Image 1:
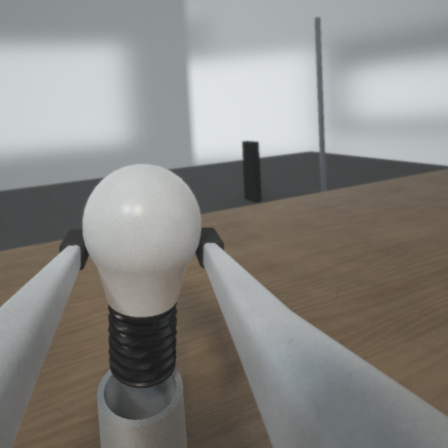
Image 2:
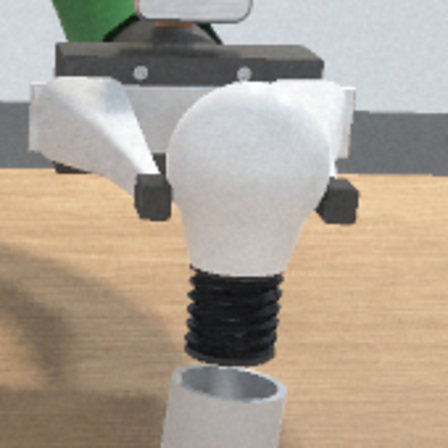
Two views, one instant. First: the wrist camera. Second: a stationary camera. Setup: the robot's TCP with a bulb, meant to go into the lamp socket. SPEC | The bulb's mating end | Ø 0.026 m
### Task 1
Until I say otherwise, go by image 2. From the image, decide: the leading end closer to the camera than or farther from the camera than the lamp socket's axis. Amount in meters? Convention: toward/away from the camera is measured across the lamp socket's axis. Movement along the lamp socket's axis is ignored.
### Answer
0.0010 m closer

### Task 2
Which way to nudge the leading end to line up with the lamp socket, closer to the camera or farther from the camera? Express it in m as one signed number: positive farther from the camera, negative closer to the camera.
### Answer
0.0010

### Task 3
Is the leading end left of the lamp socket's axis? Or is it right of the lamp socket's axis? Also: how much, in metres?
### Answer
0.0014 m left

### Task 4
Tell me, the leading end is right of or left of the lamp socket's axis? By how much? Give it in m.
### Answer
0.0014 m left

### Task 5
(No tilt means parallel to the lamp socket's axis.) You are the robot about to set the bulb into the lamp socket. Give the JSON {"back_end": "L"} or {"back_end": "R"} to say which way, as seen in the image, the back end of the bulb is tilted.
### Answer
{"back_end": "L"}
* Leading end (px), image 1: (142, 362)
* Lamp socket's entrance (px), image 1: (140, 386)
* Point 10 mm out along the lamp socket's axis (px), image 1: (138, 361)
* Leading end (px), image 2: (228, 353)
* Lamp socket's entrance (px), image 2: (229, 382)
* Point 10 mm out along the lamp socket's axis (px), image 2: (234, 349)
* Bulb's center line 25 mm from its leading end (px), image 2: (237, 267)
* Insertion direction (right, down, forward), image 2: [-0.07, 0.93, 0.37]
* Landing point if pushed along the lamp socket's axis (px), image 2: (224, 382)
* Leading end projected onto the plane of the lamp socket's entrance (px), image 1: (144, 385)

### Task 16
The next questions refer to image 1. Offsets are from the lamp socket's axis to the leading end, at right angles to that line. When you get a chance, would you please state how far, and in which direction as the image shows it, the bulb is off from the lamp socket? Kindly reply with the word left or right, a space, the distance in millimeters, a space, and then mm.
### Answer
right 1.6 mm

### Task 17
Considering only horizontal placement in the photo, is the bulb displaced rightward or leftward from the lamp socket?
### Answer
It's displaced rightward.
